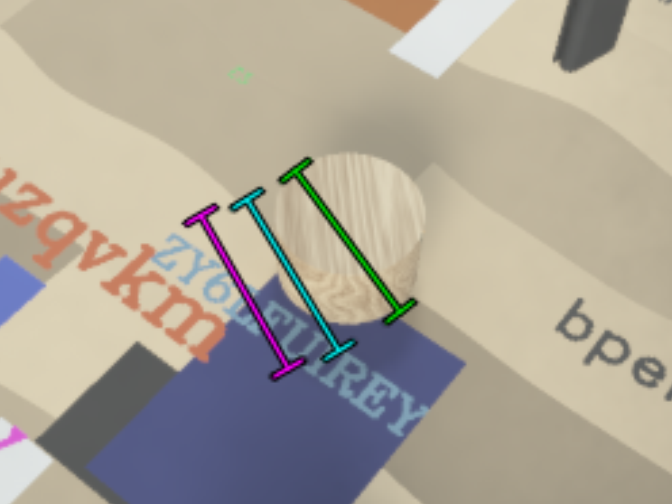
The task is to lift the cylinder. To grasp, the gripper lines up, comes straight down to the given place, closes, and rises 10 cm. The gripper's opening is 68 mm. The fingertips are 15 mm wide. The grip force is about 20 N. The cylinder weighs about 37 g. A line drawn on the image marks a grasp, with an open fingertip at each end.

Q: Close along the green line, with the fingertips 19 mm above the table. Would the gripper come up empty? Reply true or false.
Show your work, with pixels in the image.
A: Open fingertips: (295, 170) and (400, 311)
Way in: clear.
The fingers overlap it by 11 mm from their tips.
Width at the pads: 50 mm
Once gripped, the pads press on it head-on.
Weight: about 37 g
Center of mass: (348, 238), 3 mm horizontally from the middle of where it's gripped
The pads can hold that.
Answer: false
